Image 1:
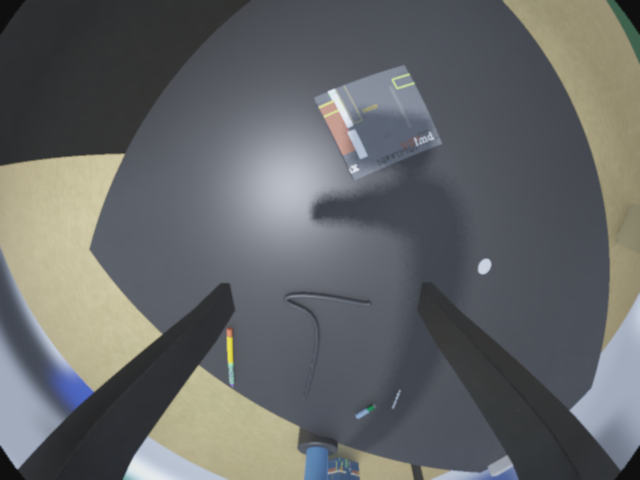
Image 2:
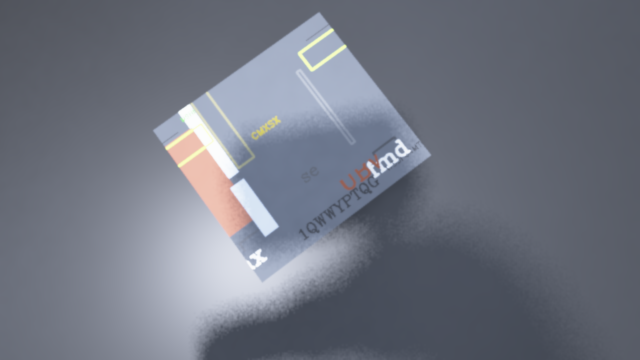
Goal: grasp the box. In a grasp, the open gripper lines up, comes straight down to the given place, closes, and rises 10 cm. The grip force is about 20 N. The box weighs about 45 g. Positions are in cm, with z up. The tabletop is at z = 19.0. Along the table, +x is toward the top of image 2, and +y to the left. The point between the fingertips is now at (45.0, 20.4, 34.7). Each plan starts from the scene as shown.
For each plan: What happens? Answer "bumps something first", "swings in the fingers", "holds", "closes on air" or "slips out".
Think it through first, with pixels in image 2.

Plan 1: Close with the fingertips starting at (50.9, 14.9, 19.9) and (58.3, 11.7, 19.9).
Open fingertips: (347, 251) and (411, 102)
Their height above the table: 0.9 cm
Way in: clear.
The fingers overlap it by 1.2 cm from their tips.
They meet a corner or a slope.
That's too steep for friction to hold.
Answer: slips out

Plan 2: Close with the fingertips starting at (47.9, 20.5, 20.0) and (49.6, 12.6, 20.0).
Open fingertips: (230, 315) and (395, 278)
Their height above the table: 1.0 cm
Way in: clear.
Between the pads: nothing. They close 0.6 cm to the side of it.
Answer: closes on air
